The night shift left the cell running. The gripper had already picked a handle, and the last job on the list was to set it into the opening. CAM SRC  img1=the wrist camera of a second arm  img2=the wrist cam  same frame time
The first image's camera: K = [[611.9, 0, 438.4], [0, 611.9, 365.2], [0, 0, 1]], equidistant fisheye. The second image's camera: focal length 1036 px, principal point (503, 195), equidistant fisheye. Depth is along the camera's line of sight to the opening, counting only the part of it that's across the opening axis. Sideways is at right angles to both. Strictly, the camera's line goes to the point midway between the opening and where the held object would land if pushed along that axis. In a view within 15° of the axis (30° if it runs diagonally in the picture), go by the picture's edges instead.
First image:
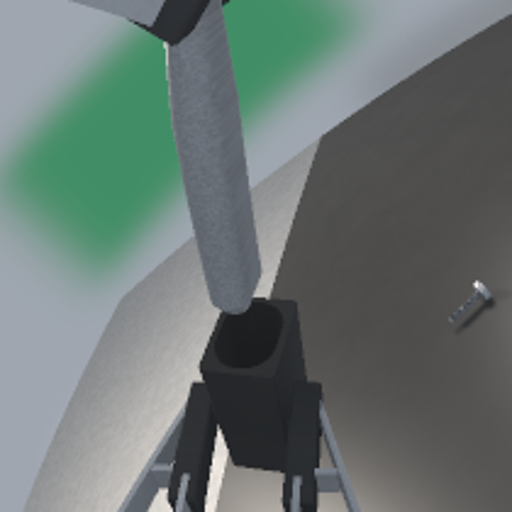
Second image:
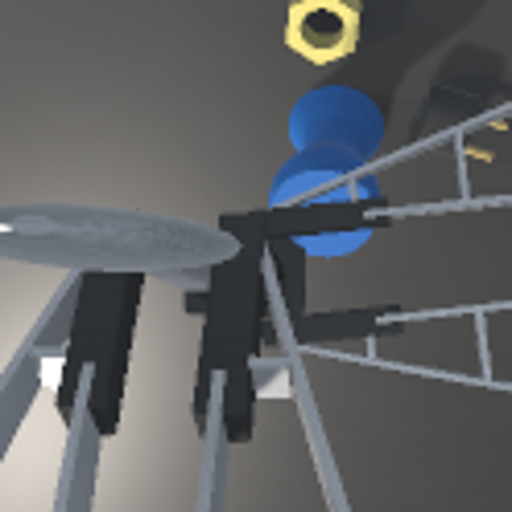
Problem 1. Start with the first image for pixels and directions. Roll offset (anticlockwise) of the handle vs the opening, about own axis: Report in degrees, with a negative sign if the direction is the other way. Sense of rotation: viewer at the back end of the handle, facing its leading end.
0

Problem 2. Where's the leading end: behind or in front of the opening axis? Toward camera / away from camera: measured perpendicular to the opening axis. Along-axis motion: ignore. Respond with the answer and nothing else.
In front

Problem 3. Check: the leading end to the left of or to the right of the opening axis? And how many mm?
0 mm
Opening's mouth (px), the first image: (249, 333)
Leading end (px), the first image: (239, 299)
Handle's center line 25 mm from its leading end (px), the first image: (219, 193)
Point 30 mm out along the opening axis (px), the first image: (226, 221)
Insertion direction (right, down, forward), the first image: [-0.08, 0.64, 0.76]
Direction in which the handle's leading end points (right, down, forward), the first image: [-0.08, 0.64, 0.76]
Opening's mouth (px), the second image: (237, 275)
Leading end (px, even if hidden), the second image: (241, 271)
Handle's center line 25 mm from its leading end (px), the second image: (221, 267)
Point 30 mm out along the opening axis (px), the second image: (214, 271)
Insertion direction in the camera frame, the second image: [-0.12, 0.10, 0.99]
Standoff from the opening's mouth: 13 mm
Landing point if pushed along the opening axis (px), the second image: (249, 273)
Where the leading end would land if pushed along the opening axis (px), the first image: (248, 342)
